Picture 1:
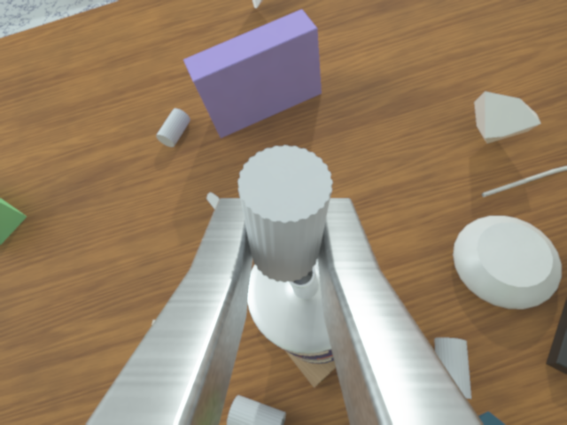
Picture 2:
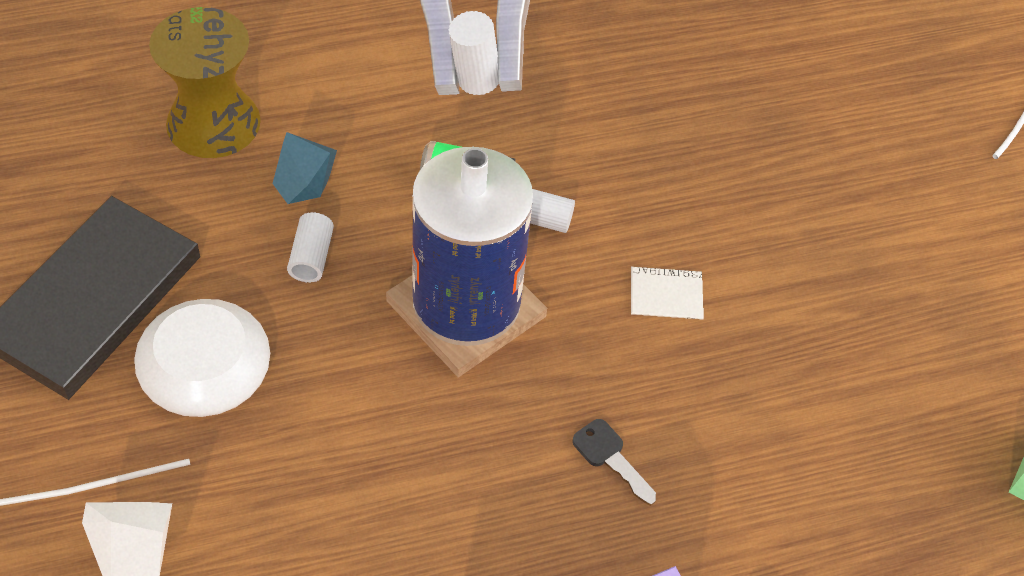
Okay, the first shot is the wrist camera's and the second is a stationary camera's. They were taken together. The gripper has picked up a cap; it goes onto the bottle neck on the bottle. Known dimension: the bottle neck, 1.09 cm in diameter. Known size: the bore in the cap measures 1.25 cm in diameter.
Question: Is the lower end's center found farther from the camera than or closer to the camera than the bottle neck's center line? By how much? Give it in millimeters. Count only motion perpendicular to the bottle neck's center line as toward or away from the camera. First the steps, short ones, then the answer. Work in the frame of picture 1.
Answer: Picture 1: lower end at (285,250), bottle neck at (300,272)
Picture 2: lower end at (479,77), bottle neck at (475,158)
Let g be the gap along the axis, d the offset away from picture 1's camera, and s the offset to the right in picture 1
s ≈ -2.0 mm
In picture 1 it looks 6.6 mm out along the axis: 0.29 g + 0.96 d + 0.03 s = 6.6
In picture 2 it looks 31.2 mm out along the axis: 0.64 g - 0.72 d - 0.28 s = 31.2
Solving: g = 41.6 mm, d = -5.6 mm
=> closer, 5.6 mm

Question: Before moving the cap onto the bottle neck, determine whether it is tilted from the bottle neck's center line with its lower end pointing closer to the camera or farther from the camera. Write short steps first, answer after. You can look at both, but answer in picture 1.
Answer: Lower end at (285,250)
20 mm back along its center line: (285,208)
If it were straight, that would be at (271,216)
The difference has a component of 2.6 px farther from the camera
At about 4.41 px/mm, that's 2.6 / 4.41 = 0.6 mm
Its back end leans asin(0.6 / 20) = 2° that way, so its lower end points closer to the camera
=> closer

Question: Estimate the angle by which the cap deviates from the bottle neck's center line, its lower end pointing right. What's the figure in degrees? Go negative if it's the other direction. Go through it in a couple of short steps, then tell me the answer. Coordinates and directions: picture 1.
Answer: Lower end at (285,250)
20 mm back along its center line: (285,208)
If it were straight, that would be at (271,216)
The difference has a component of 15.7 px right
At about 4.98 px/mm, that's 15.7 / 4.98 = 3.2 mm
Its back end leans asin(3.2 / 20) = 9° that way, so its lower end points left
=> -9
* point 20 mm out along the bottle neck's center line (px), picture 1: (294,254)
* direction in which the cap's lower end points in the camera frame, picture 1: [0.00, 0.51, 0.86]
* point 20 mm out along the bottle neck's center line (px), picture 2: (477,126)
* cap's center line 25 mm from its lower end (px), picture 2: (472,36)
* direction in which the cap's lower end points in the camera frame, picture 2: [0.08, 0.49, 0.87]
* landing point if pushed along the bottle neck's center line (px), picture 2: (475,146)
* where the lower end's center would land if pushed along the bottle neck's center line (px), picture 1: (301,289)

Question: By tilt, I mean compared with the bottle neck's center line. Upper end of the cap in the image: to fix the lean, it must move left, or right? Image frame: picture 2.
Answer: right
